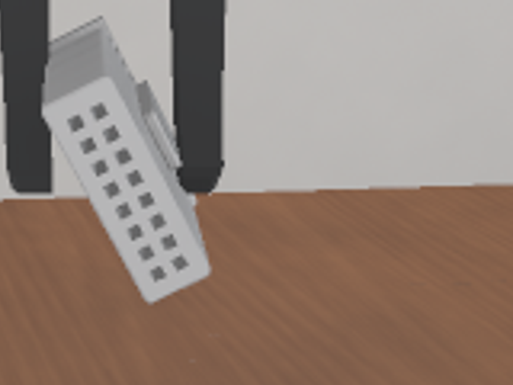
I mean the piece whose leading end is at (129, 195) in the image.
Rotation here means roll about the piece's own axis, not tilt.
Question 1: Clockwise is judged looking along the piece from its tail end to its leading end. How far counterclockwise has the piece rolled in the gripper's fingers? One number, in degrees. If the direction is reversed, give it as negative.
-27
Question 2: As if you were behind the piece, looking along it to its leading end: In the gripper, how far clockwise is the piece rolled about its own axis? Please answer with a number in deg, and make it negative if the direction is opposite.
27
